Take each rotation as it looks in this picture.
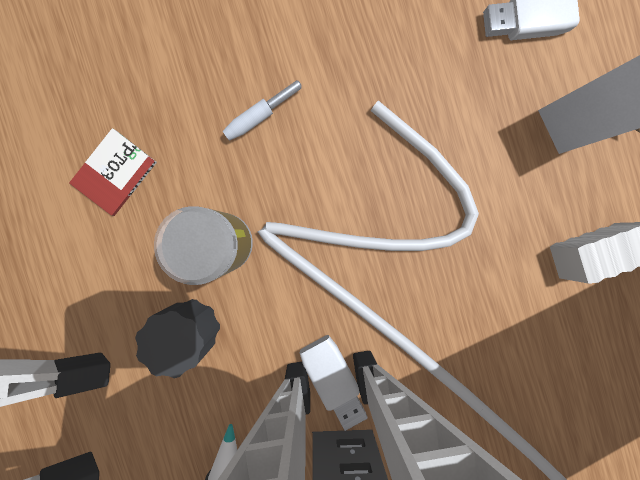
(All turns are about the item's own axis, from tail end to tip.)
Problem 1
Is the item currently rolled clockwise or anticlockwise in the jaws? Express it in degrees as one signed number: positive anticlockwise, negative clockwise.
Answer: 0
